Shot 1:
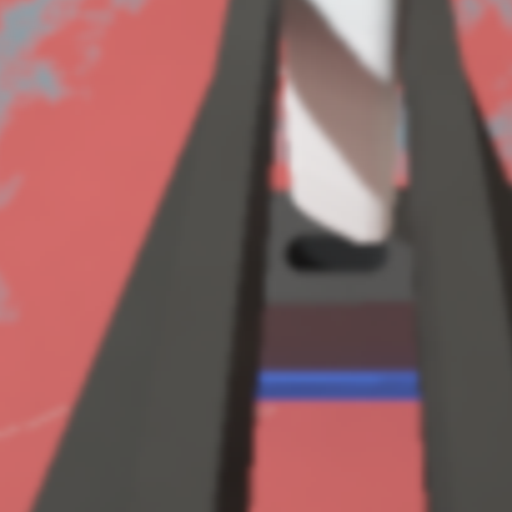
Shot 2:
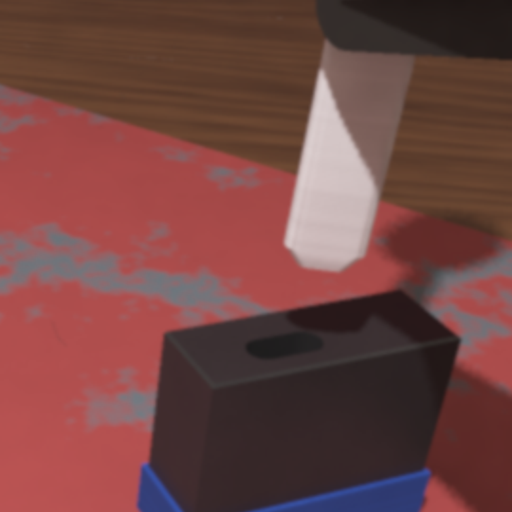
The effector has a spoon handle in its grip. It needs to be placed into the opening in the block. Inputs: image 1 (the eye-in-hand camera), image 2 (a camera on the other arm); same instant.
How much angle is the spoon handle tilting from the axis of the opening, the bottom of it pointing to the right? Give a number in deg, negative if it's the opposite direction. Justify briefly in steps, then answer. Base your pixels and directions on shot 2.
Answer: Bottom at (320, 265)
30 mm back along its center line: (353, 121)
If it were straight, that would be at (349, 121)
The difference has a component of 4.0 px to the right
At about 5.53 px/mm, that's 4.0 / 5.53 = 0.7 mm
Its top leans asin(0.7 / 30) = 1° that way, so its bottom points to the left
Answer: -1
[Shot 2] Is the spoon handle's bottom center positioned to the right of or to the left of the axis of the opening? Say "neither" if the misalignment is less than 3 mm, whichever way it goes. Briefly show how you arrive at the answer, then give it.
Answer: Bottom at (320, 265), opening at (284, 345)
Gap along the axis ≈ 21.3 mm
Pushed straight in, it lands at (303, 354)
Its miss has a component of 19.9 px to the right
Scale that way ≈ 4.82 px/mm
Offset = 19.9 / 4.82 = 4.1 mm
Answer: right
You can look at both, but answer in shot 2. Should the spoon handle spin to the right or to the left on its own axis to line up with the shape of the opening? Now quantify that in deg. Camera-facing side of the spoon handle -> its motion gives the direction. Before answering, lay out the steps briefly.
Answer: Across its bottom, its midline runs from (296, 262) to (345, 268)
Matched to the opening, that would run from (300, 268) to (341, 262)
So it's rolled about 31° to the left
Answer: 31 deg right
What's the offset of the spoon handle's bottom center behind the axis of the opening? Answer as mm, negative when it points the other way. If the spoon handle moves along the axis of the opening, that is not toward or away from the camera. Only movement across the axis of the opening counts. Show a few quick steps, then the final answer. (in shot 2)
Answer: Shot 2: bottom at (320, 265), opening at (284, 345)
Shot 1: bottom at (342, 220), opening at (336, 253)
Let g be the gap along the axis, d the offset away from shot 2's camera, and s the offset to the right in shot 2
s ≈ 4.1 mm
In shot 2 it looks 16.9 mm out along the axis: 0.86 g + 0.52 d = 16.9
In shot 1 it looks 1.4 mm across the axis (right is positive): 0.66 d + 0.75 s = 1.4
Solving: g = 21.2 mm, d = -2.5 mm
Answer: -2.5
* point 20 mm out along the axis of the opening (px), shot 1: (331, 199)
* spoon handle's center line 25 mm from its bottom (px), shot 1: (341, 138)
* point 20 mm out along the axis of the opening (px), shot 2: (300, 261)
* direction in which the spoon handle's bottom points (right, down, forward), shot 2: [-0.06, 0.81, 0.59]
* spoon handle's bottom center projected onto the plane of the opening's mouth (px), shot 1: (346, 277)
